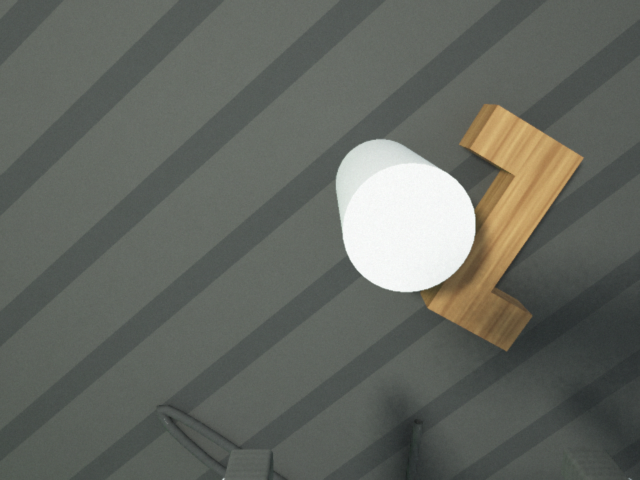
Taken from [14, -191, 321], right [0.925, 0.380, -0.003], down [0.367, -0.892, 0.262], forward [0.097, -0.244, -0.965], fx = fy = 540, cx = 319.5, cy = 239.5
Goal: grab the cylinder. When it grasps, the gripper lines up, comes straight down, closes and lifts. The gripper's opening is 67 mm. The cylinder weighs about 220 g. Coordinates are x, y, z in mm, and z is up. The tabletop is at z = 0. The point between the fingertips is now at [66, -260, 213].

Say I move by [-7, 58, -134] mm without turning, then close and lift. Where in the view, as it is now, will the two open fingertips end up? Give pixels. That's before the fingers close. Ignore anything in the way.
[330, 155] and [481, 154]

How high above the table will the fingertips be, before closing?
79 mm

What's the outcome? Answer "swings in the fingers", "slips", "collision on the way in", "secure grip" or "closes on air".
slips
